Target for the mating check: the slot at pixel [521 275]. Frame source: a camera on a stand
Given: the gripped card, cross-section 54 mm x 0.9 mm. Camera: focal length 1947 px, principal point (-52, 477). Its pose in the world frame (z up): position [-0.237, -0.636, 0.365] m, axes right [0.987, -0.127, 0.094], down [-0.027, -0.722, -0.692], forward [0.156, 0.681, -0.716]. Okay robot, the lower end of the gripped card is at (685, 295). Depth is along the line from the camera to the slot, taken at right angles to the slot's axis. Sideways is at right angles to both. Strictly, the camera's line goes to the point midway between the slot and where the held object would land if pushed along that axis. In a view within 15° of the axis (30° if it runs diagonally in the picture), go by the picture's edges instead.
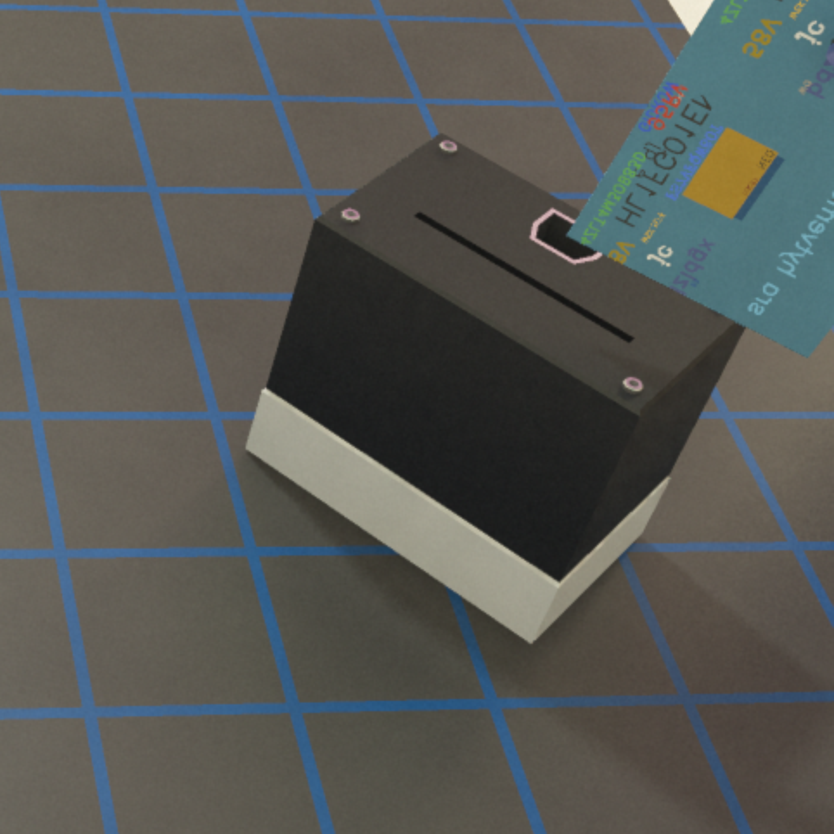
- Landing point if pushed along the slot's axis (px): (660, 349)

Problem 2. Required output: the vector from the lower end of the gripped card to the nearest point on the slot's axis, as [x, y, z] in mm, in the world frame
[-22.7, 24.4, 0.0]

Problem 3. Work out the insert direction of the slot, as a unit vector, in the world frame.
[0.00, 0.00, -1.00]
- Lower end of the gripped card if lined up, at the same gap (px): (542, 221)
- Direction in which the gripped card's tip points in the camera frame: [-0.25, 0.67, 0.70]
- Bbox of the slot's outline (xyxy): [413, 211, 635, 343]

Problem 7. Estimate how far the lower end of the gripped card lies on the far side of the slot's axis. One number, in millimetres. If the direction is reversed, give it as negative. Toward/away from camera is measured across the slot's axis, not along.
-7.2
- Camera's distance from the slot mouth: 44.6 cm
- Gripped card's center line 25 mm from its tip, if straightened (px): (732, 199)

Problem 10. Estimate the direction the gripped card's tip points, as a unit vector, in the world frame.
[-0.16, 0.02, -0.99]
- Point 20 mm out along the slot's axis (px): (550, 203)

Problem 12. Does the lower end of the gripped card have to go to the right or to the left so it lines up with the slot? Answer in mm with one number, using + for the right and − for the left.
-32.6

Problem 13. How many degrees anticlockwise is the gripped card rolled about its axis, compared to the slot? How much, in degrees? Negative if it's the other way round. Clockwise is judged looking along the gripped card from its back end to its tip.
+17

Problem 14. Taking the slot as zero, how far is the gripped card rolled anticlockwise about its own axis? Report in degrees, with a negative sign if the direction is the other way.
+17

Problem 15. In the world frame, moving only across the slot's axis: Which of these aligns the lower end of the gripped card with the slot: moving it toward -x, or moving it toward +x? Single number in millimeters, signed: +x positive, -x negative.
-22.7

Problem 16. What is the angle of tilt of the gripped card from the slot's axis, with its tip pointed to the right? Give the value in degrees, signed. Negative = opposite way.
-8
